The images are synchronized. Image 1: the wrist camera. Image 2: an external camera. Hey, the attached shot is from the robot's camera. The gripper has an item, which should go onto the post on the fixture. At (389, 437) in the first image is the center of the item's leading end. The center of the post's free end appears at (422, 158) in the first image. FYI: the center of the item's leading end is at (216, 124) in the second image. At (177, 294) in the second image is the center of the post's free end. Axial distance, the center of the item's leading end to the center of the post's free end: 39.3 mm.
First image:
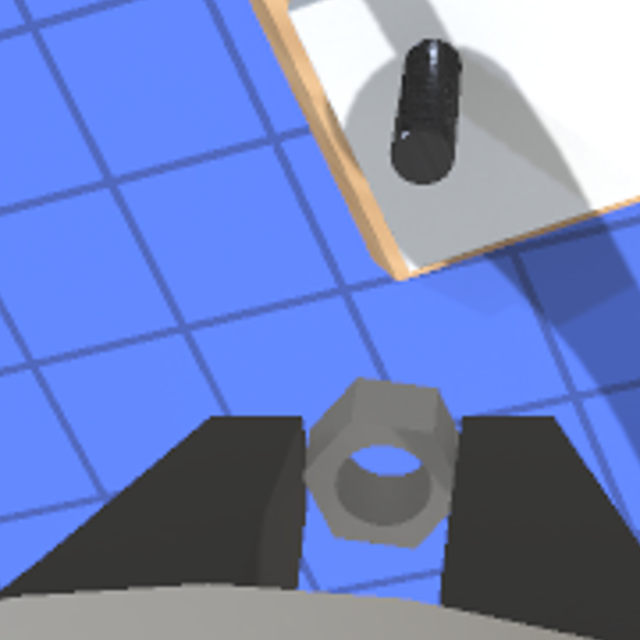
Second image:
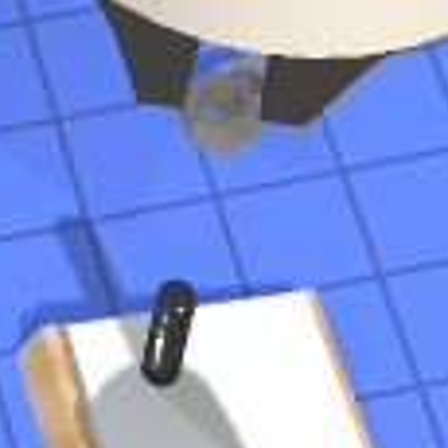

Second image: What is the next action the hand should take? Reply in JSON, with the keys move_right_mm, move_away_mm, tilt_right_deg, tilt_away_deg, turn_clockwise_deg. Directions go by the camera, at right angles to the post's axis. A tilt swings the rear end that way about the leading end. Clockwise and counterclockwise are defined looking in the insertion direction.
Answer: {"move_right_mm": 0.0, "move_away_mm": -0.1, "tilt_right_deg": 0, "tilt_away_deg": 0, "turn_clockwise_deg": 0}
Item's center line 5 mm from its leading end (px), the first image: (383, 485)
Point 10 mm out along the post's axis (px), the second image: (187, 253)
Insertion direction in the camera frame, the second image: [-0.09, 0.67, 0.74]
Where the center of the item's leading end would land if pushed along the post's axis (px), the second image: (177, 294)
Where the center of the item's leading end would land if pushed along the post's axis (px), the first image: (421, 157)
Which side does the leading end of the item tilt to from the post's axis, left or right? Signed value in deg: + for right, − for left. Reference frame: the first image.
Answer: 0.3
